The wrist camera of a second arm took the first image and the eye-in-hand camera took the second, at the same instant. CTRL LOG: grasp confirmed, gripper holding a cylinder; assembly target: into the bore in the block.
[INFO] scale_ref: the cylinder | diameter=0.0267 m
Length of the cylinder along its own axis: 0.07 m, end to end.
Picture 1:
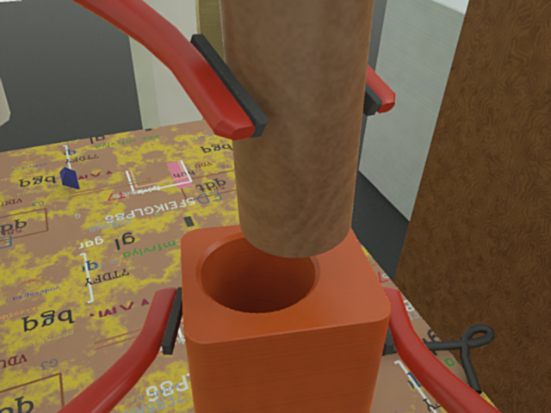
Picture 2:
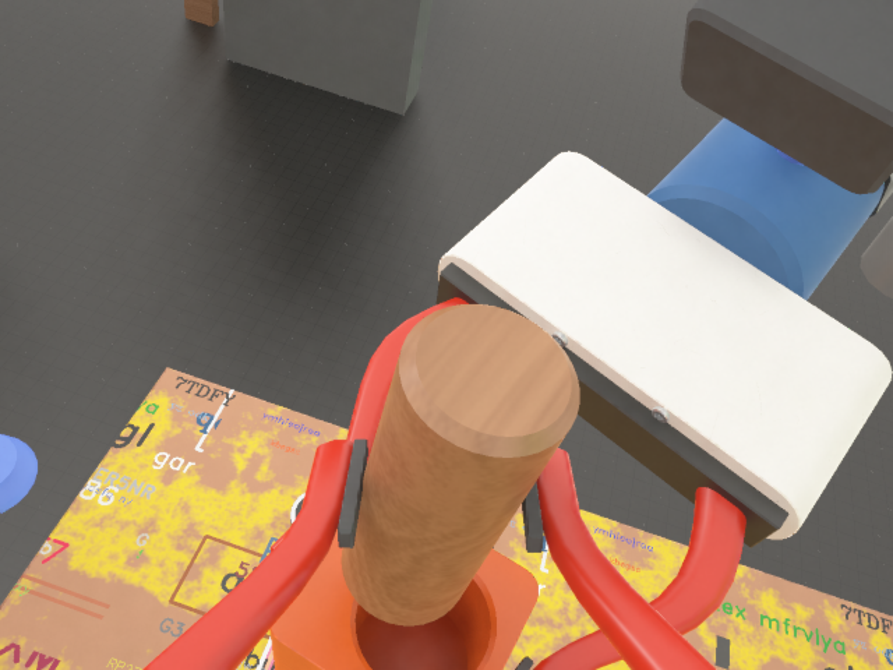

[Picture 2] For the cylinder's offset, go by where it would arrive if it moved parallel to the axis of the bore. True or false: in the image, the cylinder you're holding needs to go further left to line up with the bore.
False

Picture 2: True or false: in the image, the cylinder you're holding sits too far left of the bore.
True

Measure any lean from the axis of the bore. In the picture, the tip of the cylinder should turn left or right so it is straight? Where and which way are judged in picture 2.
right

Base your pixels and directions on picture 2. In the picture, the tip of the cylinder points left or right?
left

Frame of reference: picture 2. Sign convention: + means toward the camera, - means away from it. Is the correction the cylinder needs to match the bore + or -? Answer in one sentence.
The correction is +.

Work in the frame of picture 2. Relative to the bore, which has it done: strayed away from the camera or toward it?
away

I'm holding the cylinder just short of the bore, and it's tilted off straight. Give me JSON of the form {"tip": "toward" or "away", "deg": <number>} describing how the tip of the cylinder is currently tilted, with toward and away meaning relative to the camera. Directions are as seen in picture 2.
{"tip": "toward", "deg": 3.9}
